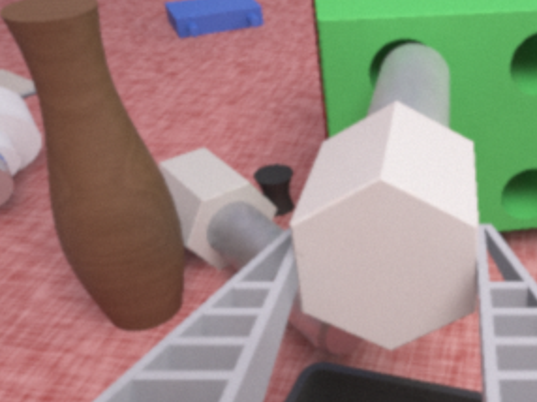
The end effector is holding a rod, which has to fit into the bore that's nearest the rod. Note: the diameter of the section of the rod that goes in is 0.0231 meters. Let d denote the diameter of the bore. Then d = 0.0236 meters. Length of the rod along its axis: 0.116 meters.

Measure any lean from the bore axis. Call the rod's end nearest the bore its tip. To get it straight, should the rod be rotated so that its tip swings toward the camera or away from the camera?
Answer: Toward the camera

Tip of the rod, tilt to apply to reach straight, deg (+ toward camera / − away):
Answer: 9°

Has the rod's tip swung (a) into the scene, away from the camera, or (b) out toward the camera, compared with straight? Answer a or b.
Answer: a

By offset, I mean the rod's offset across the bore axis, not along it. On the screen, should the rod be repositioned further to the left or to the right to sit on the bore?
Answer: It should be repositioned further to the left.

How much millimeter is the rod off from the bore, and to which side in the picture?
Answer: 3.1 mm to the right

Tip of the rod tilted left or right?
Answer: Right

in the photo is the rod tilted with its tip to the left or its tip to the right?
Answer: right
